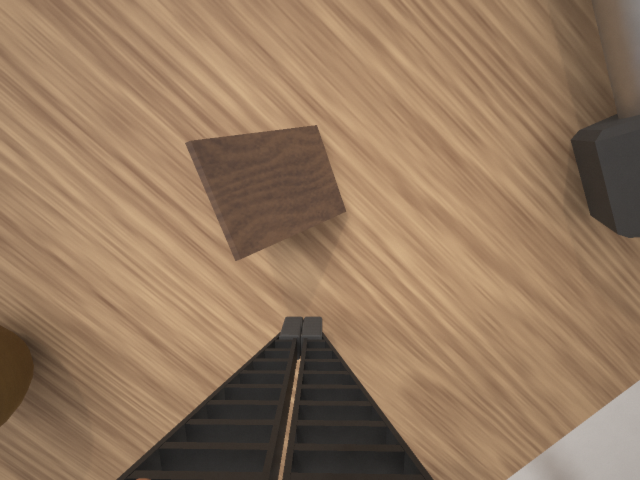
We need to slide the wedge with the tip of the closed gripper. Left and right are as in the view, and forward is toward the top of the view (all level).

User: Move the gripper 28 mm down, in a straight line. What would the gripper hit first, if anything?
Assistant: The table

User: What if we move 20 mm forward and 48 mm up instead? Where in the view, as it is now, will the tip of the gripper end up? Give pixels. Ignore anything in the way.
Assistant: [289, 350]

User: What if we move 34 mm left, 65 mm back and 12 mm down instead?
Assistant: [247, 421]

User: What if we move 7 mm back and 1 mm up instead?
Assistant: [303, 343]
